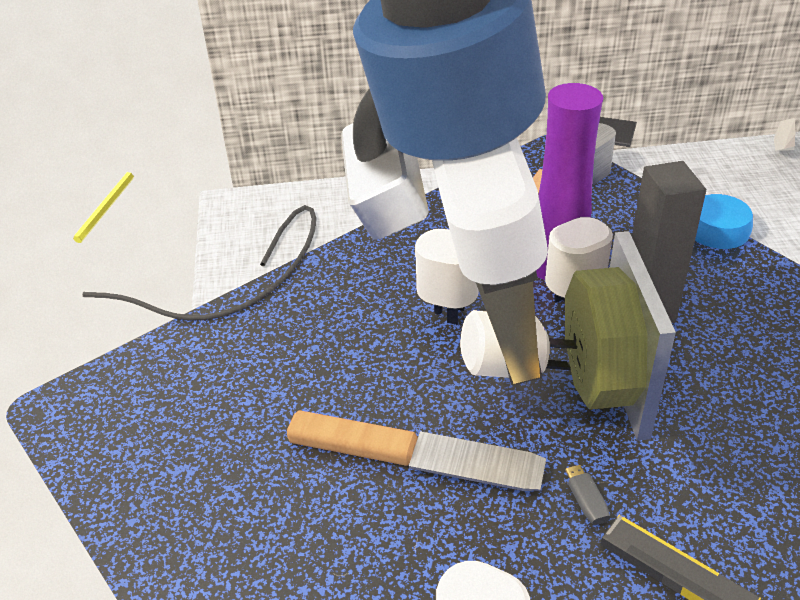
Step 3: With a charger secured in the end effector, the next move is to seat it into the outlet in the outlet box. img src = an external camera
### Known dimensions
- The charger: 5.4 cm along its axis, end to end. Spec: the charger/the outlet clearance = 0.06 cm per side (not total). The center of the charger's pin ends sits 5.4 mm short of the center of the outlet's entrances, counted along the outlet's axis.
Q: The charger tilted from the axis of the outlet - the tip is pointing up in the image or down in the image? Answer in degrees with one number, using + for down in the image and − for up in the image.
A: 9

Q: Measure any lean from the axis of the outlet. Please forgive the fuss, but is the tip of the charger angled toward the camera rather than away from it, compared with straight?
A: No

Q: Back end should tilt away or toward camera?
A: away

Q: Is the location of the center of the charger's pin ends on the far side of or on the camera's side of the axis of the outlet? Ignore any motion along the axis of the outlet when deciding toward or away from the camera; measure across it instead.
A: Camera's side

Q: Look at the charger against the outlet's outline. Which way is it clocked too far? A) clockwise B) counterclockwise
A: B

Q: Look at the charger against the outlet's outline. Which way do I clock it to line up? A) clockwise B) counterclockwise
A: A

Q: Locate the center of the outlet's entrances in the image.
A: (577, 346)

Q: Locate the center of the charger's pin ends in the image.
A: (569, 349)

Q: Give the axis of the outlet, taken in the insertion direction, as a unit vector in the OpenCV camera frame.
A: [1.00, -0.09, 0.05]

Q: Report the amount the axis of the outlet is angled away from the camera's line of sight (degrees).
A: 77°

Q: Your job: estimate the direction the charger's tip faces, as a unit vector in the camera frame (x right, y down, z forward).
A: [0.97, 0.09, 0.23]

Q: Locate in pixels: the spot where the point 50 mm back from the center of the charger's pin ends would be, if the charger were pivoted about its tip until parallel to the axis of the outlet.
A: (472, 358)

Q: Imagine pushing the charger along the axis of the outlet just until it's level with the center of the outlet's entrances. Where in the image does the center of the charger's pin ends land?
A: (579, 348)

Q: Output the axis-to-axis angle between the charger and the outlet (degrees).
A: 14°
